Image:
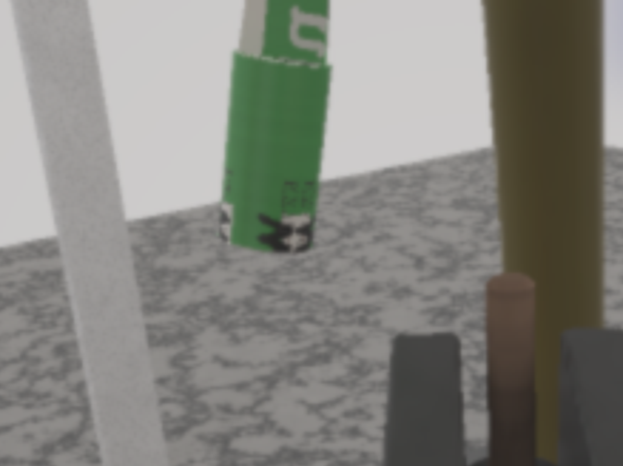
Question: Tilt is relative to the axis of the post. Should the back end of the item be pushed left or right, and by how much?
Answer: Left, 10°
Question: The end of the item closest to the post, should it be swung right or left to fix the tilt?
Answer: It should be swung right.
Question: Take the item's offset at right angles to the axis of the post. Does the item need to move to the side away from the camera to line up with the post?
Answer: No
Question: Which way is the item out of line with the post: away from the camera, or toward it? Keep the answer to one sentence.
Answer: It is out of line away from the camera.
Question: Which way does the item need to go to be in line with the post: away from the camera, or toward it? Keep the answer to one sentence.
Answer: It needs to go toward the camera.
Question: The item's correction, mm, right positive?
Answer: 28 mm
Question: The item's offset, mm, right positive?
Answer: -28 mm
